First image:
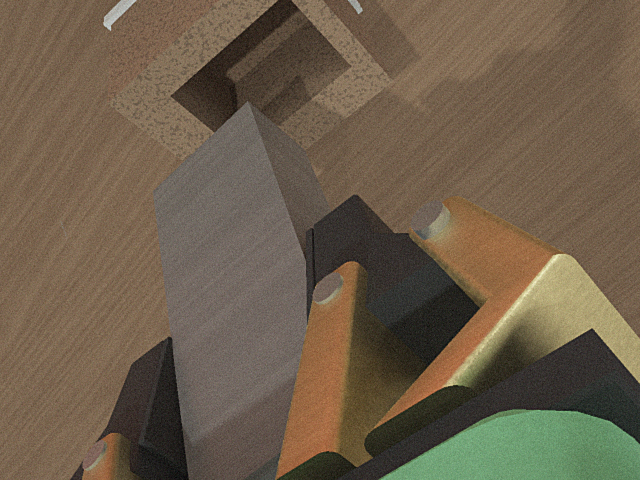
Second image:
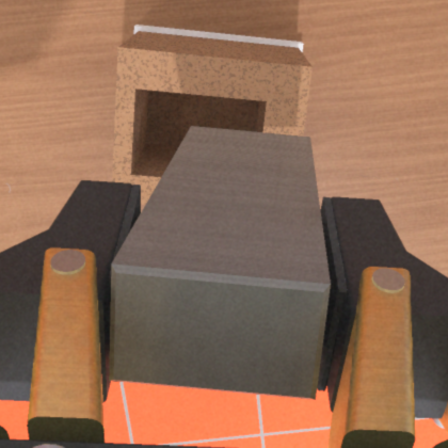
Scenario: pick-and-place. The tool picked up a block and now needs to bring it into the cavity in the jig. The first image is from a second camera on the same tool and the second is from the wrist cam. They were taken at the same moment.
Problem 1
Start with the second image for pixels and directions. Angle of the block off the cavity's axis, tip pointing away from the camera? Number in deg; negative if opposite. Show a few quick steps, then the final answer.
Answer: Tip at (248, 165)
50 mm back along its center line: (232, 250)
If it were straight, that would be at (254, 251)
The difference has a component of 0.2 px towards the camera
At about 5.21 px/mm, that's 0.2 / 5.21 = 0.0 mm
Its rear end leans asin(0.0 / 50) = 0° that way
Answer: 0
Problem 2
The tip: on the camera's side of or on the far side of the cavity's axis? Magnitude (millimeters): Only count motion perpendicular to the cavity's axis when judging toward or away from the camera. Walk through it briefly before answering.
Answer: The second image: tip at (248, 165), cavity at (197, 138)
The first image: tip at (228, 168), cavity at (261, 81)
Let g be the gap along the axis, d the offset away from the second image's camera, and s the offset to the right in the second image
s ≈ 13.5 mm
In the second image it looks 4.2 mm out along the axis: 0.27 g + 0.95 d - 0.13 s = 4.2
In the first image it looks 16.3 mm out along the axis: 0.51 g - 0.74 d + 0.44 s = 16.3
Solving: g = 20.8 mm, d = 0.4 mm
Answer: Far side, 0.4 mm
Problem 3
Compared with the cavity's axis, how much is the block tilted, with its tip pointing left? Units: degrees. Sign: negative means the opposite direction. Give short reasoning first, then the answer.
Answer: Tip at (248, 165)
50 mm back along its center line: (232, 250)
If it were straight, that would be at (254, 251)
The difference has a component of 21.9 px left
At about 5.68 px/mm, that's 21.9 / 5.68 = 3.9 mm
Its rear end leans asin(3.9 / 50) = 4° that way, so its tip points right
Answer: -4
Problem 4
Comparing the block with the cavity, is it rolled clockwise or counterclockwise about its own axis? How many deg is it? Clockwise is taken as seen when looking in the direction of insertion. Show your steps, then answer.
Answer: Across its tip, its midline runs from (192, 160) to (303, 170)
Matched to the cavity, that would run from (193, 159) to (302, 171)
So it's rolled about 1° counterclockwise
Answer: Counterclockwise, 1°
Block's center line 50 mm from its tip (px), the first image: (274, 333)
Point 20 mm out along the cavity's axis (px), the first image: (274, 128)
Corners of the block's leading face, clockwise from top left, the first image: (158, 188), (247, 104), (298, 148), (212, 225)
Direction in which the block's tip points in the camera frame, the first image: [-0.25, -0.63, 0.74]
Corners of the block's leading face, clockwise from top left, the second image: (194, 128), (306, 139), (299, 201), (191, 191)
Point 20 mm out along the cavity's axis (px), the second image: (193, 159)
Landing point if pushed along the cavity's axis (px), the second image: (246, 143)
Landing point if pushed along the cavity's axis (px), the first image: (220, 116)
